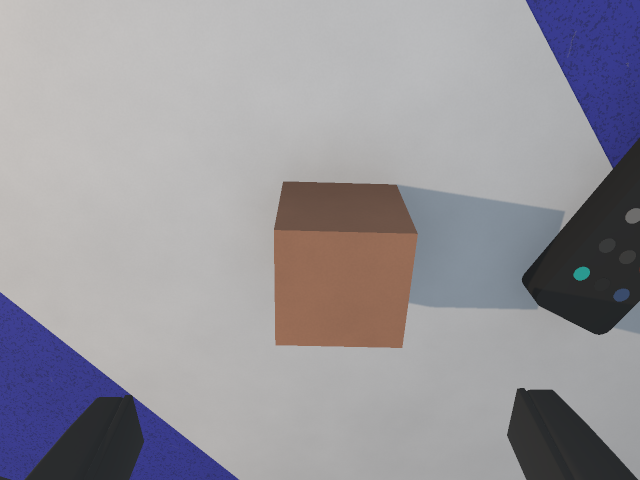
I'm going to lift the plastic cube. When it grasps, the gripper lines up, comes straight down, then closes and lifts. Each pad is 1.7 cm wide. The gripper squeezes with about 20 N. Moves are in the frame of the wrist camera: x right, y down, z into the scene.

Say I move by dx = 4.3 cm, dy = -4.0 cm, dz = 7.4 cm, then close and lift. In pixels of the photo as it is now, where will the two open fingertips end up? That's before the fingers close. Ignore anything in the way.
(310, 254) and (542, 250)

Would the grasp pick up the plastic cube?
No.
